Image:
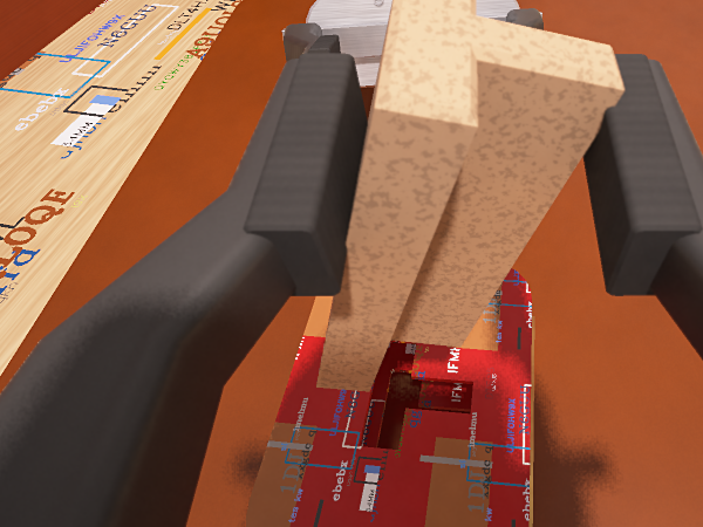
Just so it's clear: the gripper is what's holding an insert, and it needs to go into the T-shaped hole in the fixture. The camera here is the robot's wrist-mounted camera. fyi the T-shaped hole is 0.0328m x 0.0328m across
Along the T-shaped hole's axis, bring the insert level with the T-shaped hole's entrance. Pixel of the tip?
x=418, y=410

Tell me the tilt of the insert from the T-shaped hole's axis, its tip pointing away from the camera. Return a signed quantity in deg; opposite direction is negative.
8

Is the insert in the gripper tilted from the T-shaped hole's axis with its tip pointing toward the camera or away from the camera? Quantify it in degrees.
away, 8°

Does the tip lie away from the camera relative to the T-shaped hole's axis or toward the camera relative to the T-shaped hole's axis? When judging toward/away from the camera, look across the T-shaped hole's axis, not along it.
toward

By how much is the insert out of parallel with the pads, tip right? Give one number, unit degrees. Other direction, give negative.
-15

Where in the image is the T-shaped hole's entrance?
x=421, y=393

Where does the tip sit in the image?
x=396, y=323

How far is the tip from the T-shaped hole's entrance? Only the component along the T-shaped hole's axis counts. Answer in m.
0.058 m

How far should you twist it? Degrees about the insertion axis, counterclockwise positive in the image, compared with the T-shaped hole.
-6

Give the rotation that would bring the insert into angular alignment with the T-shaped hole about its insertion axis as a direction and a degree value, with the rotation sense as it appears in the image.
clockwise 6 deg

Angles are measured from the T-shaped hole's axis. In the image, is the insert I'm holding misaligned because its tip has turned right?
No

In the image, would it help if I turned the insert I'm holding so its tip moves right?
Yes
